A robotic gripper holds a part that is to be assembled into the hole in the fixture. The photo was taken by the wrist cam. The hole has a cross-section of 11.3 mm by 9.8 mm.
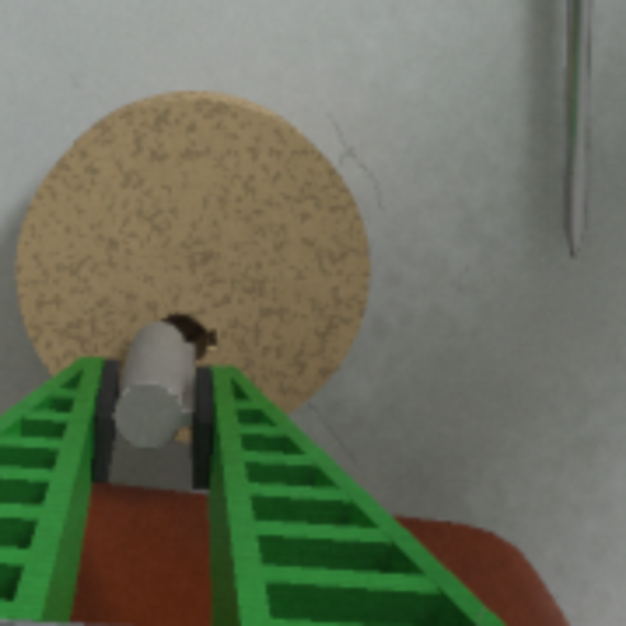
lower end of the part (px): (158, 347)
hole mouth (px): (179, 342)
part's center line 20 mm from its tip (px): (153, 378)
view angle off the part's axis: 14°
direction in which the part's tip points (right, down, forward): [0.05, -0.21, 0.98]
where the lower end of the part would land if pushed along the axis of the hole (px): (158, 342)
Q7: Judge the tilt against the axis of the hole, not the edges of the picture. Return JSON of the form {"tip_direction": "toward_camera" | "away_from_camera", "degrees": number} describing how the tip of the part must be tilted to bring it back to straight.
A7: {"tip_direction": "toward_camera", "degrees": 6}
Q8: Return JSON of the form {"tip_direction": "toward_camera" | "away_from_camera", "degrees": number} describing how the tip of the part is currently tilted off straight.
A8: {"tip_direction": "away_from_camera", "degrees": 6}
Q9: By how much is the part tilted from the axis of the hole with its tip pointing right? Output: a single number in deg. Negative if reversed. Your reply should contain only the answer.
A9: 1
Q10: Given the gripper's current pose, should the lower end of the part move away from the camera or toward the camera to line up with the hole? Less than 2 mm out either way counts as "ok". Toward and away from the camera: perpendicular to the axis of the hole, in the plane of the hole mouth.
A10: ok
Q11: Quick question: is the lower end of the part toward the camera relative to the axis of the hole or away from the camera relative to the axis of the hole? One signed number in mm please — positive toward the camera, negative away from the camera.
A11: -0.3
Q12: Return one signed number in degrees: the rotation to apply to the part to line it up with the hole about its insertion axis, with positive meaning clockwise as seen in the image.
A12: -9
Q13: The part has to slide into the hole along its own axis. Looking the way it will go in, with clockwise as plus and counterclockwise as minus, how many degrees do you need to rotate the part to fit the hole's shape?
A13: -9°
